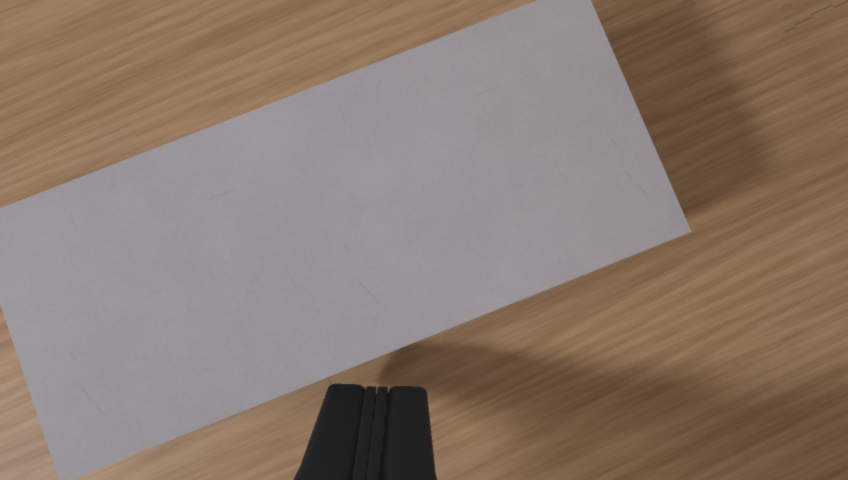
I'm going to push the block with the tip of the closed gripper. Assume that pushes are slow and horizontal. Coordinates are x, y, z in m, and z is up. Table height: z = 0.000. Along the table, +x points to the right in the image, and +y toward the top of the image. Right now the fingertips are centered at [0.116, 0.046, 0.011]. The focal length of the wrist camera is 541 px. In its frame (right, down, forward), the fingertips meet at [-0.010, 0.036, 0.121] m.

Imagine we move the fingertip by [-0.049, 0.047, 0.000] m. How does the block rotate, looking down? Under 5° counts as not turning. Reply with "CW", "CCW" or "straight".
CW
